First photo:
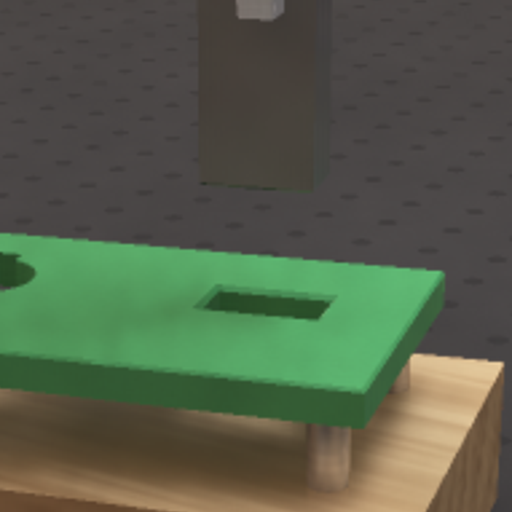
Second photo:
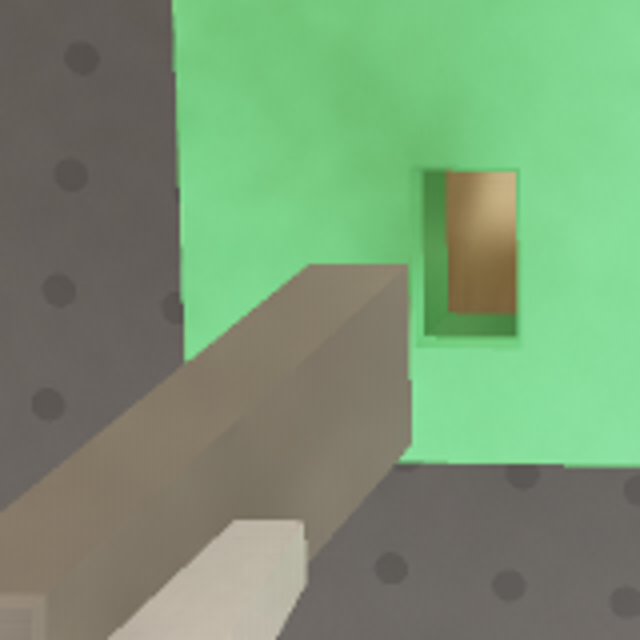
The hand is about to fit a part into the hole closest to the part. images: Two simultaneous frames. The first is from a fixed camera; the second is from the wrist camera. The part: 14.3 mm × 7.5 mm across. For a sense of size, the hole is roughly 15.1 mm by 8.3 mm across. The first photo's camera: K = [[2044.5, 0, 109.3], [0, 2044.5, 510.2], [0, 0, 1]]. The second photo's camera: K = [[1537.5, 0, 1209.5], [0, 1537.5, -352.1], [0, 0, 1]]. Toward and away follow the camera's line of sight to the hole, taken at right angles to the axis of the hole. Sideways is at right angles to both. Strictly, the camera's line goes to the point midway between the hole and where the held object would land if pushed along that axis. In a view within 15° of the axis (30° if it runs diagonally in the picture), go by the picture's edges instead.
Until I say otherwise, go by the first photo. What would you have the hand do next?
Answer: It's lined up and straight, so guide it straight in.

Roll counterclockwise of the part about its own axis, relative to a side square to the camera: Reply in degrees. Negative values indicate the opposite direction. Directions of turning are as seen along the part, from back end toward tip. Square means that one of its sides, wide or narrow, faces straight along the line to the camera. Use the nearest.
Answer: -16
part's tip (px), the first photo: (264, 181)
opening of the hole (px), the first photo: (266, 302)
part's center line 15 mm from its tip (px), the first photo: (265, 59)
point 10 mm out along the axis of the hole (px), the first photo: (266, 225)
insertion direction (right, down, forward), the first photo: [0.03, 0.90, 0.43]
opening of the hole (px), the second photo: (466, 258)
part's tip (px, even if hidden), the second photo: (364, 351)
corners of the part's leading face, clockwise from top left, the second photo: (318, 265), (405, 267), (409, 435), (323, 434)
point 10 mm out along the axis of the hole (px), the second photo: (406, 316)
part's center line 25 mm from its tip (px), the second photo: (137, 569)
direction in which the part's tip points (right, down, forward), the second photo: [0.00, -0.08, 1.00]
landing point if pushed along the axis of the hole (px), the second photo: (463, 256)
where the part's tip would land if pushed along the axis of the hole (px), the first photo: (264, 302)
